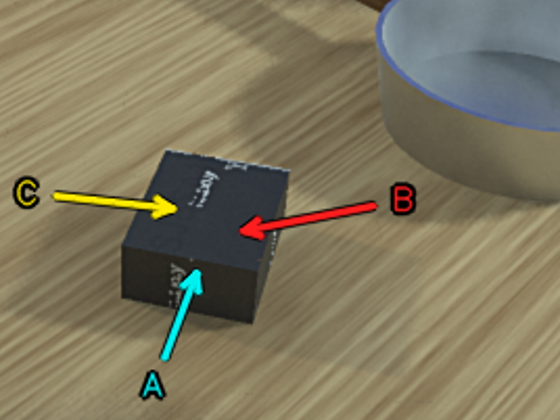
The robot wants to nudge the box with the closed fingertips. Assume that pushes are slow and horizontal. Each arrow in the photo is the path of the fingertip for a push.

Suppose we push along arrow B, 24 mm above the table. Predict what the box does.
It slides, and turns clockwise by about 20° (seen from above).
